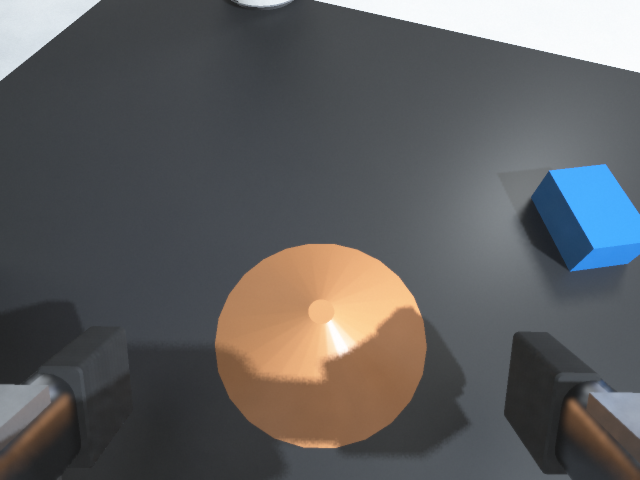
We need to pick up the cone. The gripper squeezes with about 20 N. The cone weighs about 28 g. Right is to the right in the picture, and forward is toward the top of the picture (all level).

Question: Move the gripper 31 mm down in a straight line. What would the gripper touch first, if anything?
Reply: The table
